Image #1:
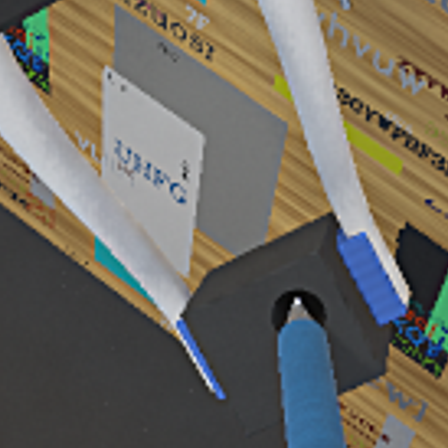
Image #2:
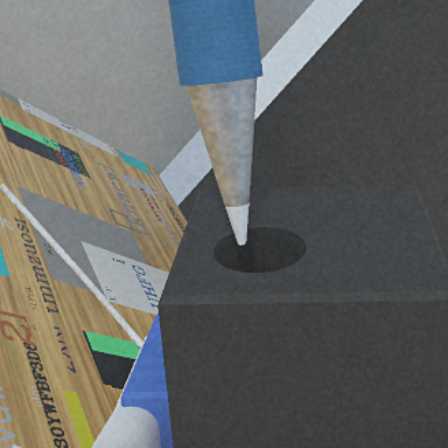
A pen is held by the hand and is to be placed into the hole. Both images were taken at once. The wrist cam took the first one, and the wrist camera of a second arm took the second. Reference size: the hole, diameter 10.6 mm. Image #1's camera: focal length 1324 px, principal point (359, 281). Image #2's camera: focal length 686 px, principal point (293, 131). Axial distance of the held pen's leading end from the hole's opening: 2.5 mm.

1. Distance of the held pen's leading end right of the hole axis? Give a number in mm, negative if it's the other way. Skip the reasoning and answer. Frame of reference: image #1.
-1.3
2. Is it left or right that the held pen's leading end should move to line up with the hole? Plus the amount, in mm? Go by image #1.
1.3 mm right
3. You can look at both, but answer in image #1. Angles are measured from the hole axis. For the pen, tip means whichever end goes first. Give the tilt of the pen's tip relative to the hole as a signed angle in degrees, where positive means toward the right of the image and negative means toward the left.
-11°
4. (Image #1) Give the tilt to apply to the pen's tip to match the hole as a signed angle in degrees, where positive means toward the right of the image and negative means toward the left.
+11°
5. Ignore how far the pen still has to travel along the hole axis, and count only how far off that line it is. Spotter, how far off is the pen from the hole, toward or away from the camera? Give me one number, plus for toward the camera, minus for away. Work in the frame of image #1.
+3.5 mm
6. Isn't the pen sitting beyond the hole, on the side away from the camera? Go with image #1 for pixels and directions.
No
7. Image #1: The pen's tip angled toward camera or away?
toward
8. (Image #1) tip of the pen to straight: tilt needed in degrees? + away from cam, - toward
+4°
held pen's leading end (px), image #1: (296, 301)
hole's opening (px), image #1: (298, 316)
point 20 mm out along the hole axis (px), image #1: (287, 349)
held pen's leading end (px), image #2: (242, 243)
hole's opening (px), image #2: (259, 248)
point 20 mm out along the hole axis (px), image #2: (251, 76)
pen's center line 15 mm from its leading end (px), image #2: (224, 105)
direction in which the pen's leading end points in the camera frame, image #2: [0.11, 0.98, 0.15]
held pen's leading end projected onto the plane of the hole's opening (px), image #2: (243, 263)
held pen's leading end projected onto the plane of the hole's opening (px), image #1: (298, 297)
